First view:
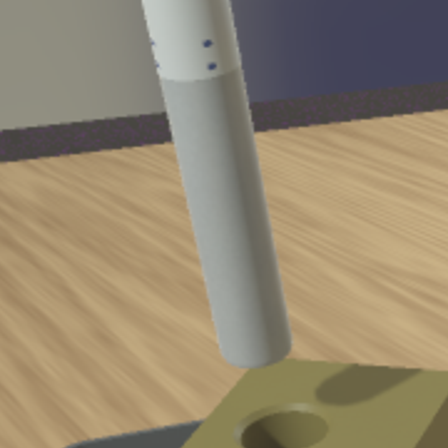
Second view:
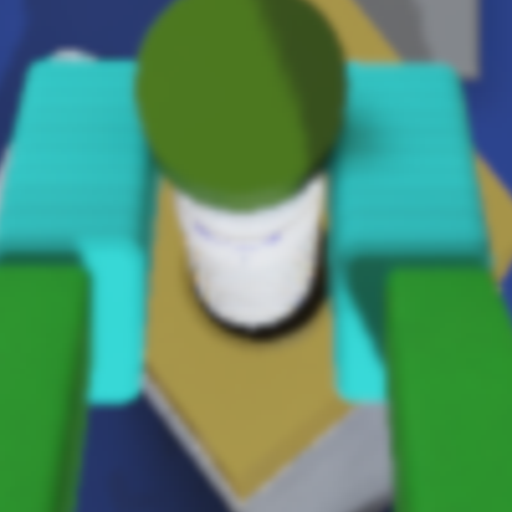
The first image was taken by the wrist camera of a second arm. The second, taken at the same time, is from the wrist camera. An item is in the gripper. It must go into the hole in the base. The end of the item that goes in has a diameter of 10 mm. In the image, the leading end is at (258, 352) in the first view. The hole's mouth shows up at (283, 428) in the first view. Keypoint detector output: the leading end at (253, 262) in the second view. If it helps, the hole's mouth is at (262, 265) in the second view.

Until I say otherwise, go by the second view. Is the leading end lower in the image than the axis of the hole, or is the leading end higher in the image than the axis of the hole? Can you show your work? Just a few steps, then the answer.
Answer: Leading end at (253, 262), hole at (262, 265)
Gap along the axis ≈ 12.2 mm
Pushed straight in, it lands at (254, 280)
Its miss has a component of 14.8 px toward the bottom of the picture
Scale that way ≈ 11.95 px/mm
Offset = 14.8 / 11.95 = 1.2 mm
Answer: lower
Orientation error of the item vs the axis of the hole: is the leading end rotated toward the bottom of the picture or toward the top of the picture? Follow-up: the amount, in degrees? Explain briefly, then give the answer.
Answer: Leading end at (253, 262)
50 mm back along its center line: (247, 166)
If it were straight, that would be at (246, 162)
The difference has a component of 3.4 px toward the bottom of the picture
At about 15.58 px/mm, that's 3.4 / 15.58 = 0.2 mm
Its rear end leans asin(0.2 / 50) = 0° that way
Answer: 0°
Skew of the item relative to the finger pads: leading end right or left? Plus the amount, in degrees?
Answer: right, 1°
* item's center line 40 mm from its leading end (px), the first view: (197, 58)
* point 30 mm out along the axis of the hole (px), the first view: (244, 229)
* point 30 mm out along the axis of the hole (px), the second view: (260, 215)
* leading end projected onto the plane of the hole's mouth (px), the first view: (273, 429)
